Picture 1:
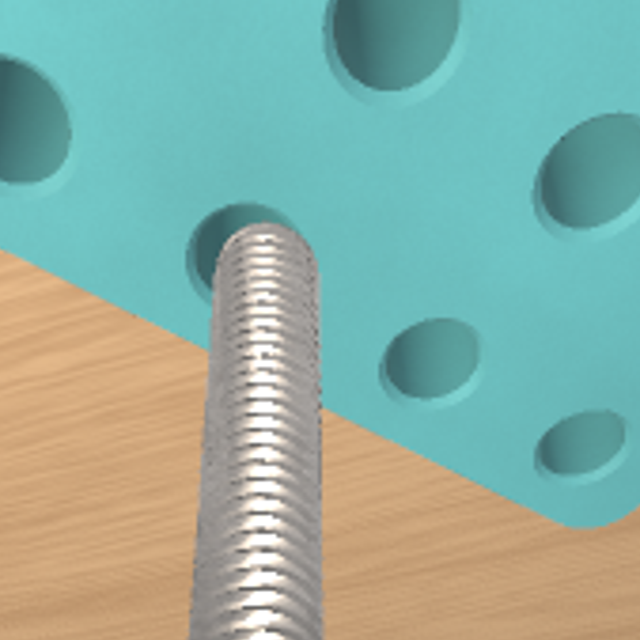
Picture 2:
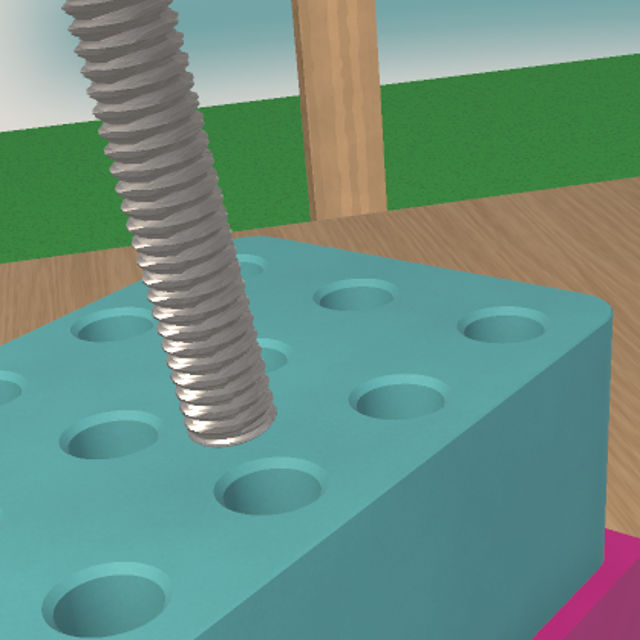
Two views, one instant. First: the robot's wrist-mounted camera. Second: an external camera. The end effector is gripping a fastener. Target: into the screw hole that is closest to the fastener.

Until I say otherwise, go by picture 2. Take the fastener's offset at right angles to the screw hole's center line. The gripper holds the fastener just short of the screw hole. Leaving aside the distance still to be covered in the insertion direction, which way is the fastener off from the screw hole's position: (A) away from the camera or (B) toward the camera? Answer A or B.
A
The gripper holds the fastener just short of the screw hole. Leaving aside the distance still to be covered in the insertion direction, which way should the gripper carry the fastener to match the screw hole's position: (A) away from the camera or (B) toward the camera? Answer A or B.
B
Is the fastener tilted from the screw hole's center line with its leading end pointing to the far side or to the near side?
far side
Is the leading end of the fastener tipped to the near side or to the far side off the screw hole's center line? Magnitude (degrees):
2° to the far side
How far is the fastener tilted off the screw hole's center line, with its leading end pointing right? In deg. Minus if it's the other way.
7
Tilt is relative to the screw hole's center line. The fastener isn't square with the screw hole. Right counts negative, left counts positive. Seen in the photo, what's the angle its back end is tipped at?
7°
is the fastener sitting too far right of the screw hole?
no
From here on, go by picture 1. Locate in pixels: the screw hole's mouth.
(247, 263)
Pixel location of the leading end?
(267, 272)
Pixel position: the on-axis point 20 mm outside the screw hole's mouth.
(252, 351)
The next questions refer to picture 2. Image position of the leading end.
(232, 424)
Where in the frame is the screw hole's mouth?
(271, 485)
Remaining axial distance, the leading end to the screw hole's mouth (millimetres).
10.4 mm
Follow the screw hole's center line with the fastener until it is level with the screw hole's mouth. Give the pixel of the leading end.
(239, 477)
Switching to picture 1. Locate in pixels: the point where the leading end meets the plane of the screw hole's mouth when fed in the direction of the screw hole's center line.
(264, 227)
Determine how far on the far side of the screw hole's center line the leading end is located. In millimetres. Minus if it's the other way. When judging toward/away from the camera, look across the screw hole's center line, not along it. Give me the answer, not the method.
-5.8
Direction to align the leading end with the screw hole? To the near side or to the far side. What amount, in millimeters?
5.8 mm to the far side
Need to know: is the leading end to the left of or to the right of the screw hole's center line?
right
